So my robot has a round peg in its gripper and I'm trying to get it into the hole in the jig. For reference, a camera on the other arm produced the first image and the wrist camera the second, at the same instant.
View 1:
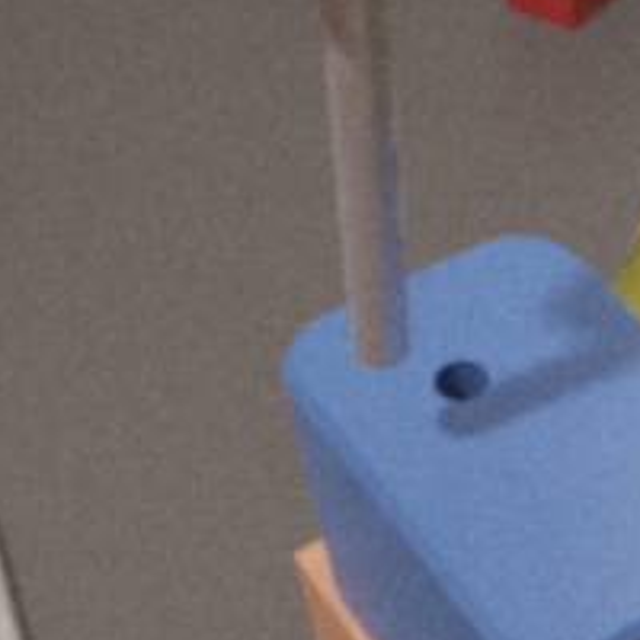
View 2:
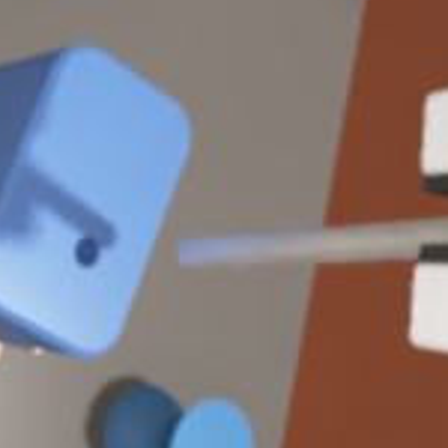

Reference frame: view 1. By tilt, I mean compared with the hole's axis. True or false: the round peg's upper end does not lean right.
false

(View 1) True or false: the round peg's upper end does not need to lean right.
true

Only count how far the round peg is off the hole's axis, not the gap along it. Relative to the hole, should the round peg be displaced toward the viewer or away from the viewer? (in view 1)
Away from the viewer

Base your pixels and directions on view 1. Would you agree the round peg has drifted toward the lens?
Yes
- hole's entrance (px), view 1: (461, 380)
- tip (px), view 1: (381, 348)
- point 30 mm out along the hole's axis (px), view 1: (424, 97)
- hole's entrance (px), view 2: (87, 252)
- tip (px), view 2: (190, 253)
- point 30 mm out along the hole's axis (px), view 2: (243, 255)
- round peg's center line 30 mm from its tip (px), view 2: (371, 242)
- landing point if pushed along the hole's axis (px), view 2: (133, 252)
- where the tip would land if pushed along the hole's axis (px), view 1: (399, 449)
